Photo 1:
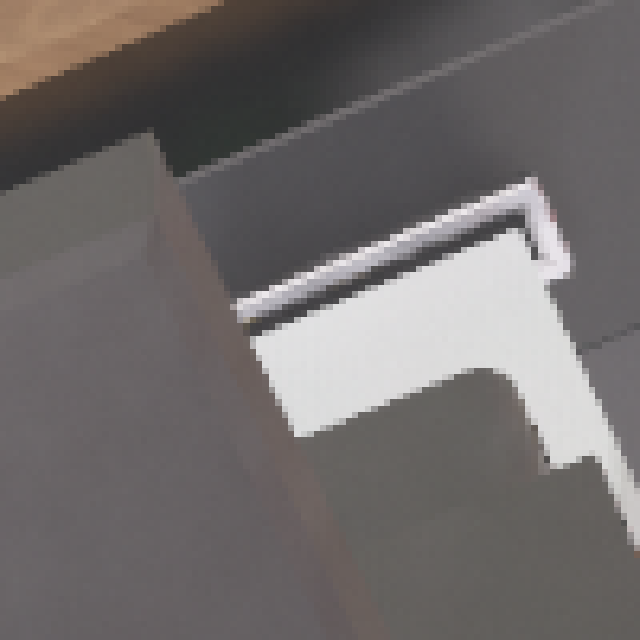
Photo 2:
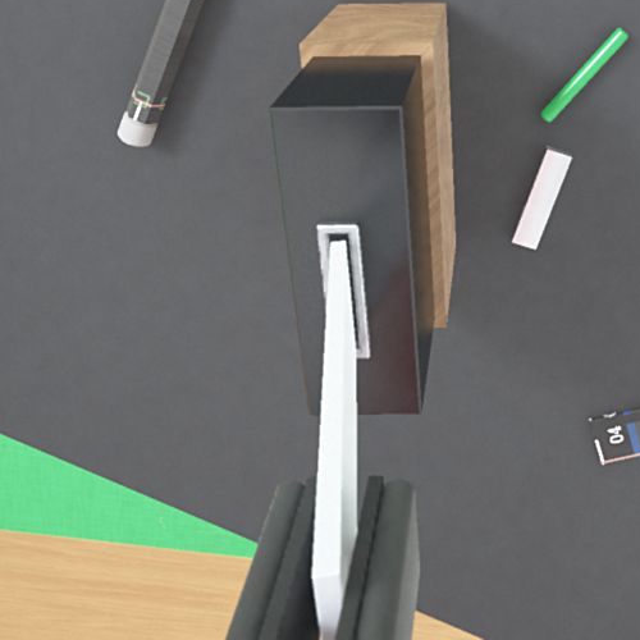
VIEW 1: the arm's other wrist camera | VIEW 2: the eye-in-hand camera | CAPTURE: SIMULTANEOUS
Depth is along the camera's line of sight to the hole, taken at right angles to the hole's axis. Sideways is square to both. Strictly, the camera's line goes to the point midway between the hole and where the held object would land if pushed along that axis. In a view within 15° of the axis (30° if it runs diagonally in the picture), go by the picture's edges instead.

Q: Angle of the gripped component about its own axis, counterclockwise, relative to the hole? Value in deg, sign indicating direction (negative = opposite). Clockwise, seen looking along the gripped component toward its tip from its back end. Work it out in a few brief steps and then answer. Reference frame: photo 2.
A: Across its tip, its midline runs from (336, 299) to (350, 297)
Matched to the hole, that would run from (336, 299) to (350, 297)
So it's rolled about 0°
=> 0
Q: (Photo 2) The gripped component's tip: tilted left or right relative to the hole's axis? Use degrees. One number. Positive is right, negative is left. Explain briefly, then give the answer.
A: Tip at (343, 298)
50 mm back along its center line: (340, 446)
If it were straight, that would be at (292, 448)
The difference has a component of 45.3 px right
At about 5.78 px/mm, that's 45.3 / 5.78 = 7.8 mm
Its back end leans asin(7.8 / 50) = 9° that way, so its tip points left
=> -9
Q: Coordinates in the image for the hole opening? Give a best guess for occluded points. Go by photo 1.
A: (360, 308)
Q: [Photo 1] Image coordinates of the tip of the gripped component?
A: (361, 313)
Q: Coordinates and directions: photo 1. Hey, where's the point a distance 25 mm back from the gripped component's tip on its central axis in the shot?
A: (373, 396)
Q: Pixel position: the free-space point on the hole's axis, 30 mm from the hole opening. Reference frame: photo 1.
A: (400, 470)
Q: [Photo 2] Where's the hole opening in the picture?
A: (343, 295)
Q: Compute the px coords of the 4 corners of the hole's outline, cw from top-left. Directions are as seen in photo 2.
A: (327, 235), (348, 235), (359, 351), (339, 351)
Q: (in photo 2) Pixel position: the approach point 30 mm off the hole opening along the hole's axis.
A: (316, 373)
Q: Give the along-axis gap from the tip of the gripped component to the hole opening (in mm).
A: 1.4 mm
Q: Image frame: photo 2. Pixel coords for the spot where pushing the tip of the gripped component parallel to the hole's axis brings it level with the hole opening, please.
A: (344, 295)
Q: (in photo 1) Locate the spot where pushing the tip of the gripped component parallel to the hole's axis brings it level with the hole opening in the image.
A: (359, 306)
